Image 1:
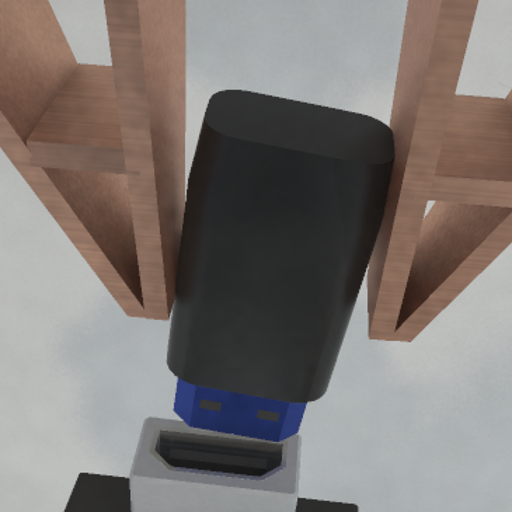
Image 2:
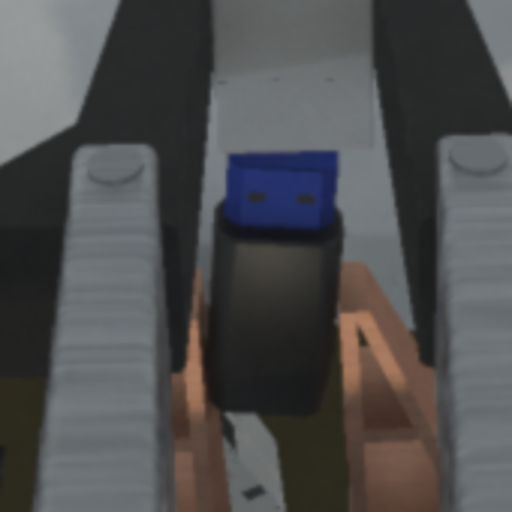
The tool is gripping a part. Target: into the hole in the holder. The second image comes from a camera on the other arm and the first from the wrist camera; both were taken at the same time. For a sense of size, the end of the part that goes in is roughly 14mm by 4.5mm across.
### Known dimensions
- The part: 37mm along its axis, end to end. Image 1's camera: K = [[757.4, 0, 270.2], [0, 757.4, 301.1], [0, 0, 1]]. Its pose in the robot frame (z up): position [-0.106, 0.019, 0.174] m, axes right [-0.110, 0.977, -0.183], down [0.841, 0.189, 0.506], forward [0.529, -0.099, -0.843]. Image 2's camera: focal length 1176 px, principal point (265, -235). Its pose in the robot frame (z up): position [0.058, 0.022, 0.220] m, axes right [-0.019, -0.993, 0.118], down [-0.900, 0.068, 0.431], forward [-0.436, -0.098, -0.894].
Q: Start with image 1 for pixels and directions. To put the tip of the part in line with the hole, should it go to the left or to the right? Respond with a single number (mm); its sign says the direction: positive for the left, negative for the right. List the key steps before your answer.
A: Tip at (235, 420), hole at (218, 454)
Gap along the axis ≈ 4.7 mm
Pushed straight in, it lands at (233, 447)
Its miss has a component of 14.7 px to the right
Scale that way ≈ 8.74 px/mm
Offset = 14.7 / 8.74 = 1.7 mm
Final answer: 1.7
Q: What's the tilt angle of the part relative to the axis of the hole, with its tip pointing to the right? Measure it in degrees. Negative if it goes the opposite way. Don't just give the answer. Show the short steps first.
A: Tip at (235, 420)
30 mm back along its center line: (286, 194)
If it were straight, that would be at (254, 189)
The difference has a component of 32.3 px to the right
At about 11.68 px/mm, that's 32.3 / 11.68 = 2.8 mm
Its rear end leans asin(2.8 / 30) = 5° that way, so its tip points to the left
Final answer: -5
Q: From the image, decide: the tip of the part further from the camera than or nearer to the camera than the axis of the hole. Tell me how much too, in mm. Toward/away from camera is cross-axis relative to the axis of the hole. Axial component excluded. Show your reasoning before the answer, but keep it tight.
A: Image 1: tip at (235, 420), hole at (218, 454)
Image 2: tip at (283, 157), hole at (295, 130)
Let g be the gap along the axis, d the offset away from image 1's camera, and s the offset to the right in image 1
s ≈ 1.7 mm
In image 1 it looks 3.8 mm out along the axis: 0.62 g + 0.79 d - 0.01 s = 3.8
In image 2 it looks 3.2 mm out along the axis: 0.82 g - 0.57 d - 0.04 s = 3.2
Solving: g = 4.8 mm, d = 1.1 mm
Final answer: 1.1 mm further
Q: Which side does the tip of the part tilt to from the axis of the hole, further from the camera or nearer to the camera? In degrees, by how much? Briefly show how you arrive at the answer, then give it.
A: If it were straight, the part would be seen about 41° from end-on
It's seen about 41° from end-on
Its rear end leans 41 - 41 = 0°
Final answer: 0°
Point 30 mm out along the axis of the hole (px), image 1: (231, 240)
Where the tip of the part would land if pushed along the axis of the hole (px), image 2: (282, 124)
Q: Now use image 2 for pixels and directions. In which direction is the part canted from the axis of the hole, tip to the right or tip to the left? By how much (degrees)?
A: 5° right
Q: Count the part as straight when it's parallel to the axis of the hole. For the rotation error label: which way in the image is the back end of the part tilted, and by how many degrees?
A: Left, 5°
